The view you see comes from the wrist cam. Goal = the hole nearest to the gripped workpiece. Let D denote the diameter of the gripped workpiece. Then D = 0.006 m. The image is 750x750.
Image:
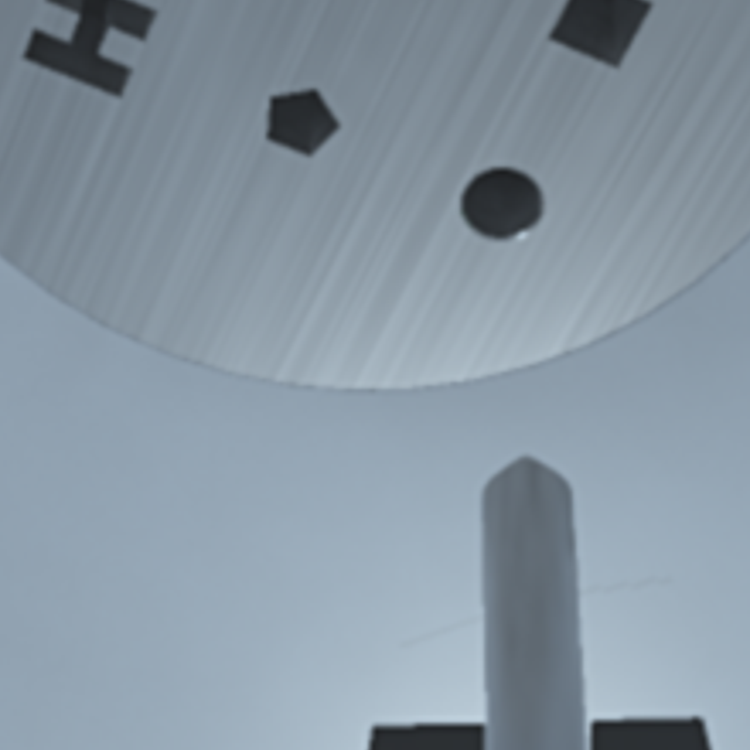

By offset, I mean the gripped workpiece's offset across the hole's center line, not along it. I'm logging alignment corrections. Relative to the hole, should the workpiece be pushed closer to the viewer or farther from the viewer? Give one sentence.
It should be pushed farther from the viewer.
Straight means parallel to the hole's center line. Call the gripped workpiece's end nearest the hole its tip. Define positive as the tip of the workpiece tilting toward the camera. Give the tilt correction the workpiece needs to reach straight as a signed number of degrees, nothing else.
-1.8
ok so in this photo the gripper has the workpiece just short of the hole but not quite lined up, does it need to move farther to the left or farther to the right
farther to the left
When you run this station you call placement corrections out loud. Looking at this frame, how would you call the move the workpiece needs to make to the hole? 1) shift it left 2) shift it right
1
